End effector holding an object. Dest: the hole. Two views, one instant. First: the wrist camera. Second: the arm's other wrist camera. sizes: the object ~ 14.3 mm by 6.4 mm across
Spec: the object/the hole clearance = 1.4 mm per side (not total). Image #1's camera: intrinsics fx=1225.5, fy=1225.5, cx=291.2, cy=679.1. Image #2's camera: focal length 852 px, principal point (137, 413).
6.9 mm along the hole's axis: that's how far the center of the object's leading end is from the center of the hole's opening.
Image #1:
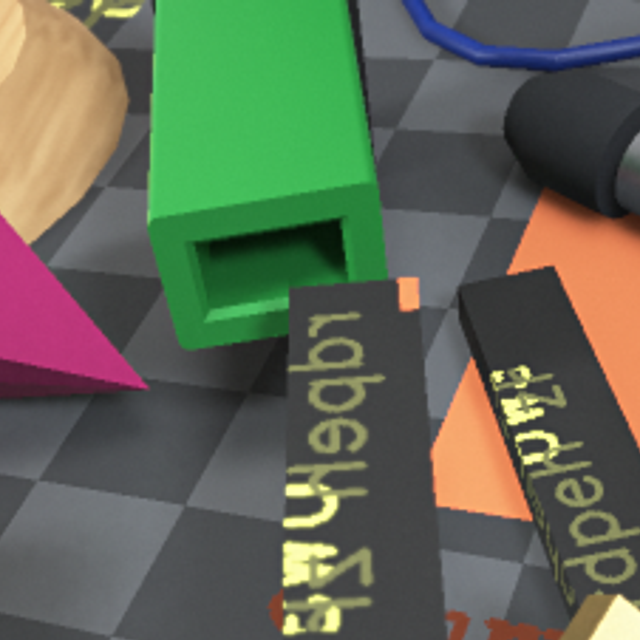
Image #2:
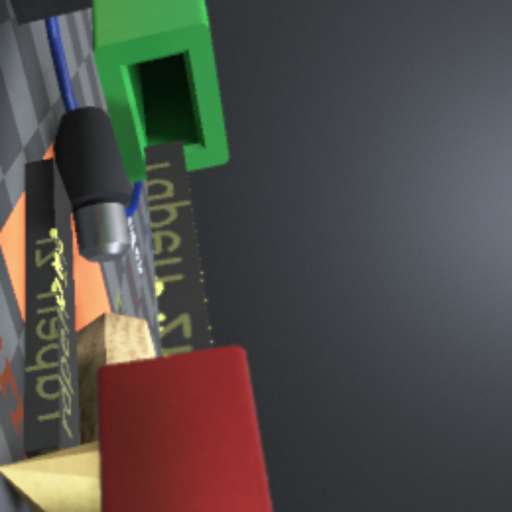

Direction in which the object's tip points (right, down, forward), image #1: [0.01, -0.80, 0.60]
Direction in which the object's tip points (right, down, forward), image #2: [-0.04, -0.76, 0.65]
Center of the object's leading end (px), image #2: (169, 179)

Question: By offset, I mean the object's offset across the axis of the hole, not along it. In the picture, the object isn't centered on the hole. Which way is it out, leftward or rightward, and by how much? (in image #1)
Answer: Rightward, 8.9 mm

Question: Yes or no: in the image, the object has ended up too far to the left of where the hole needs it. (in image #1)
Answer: No
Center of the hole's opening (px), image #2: (165, 109)
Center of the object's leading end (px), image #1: (354, 305)
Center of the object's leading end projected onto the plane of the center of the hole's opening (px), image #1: (349, 269)
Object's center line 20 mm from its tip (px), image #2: (177, 255)
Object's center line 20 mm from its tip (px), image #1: (358, 422)
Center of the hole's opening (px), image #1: (273, 270)

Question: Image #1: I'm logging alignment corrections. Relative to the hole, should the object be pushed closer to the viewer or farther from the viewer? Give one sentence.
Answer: It should be pushed closer to the viewer.

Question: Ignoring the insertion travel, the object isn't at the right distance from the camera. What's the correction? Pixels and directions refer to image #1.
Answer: Bring it closer to the camera.

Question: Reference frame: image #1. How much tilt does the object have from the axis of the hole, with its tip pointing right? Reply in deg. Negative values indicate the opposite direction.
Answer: 3
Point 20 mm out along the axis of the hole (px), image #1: (281, 381)
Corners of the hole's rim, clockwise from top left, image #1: (194, 248), (341, 224), (350, 292), (210, 314)
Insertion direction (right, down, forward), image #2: [-0.05, -0.80, 0.60]
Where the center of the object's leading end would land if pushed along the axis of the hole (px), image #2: (166, 154)
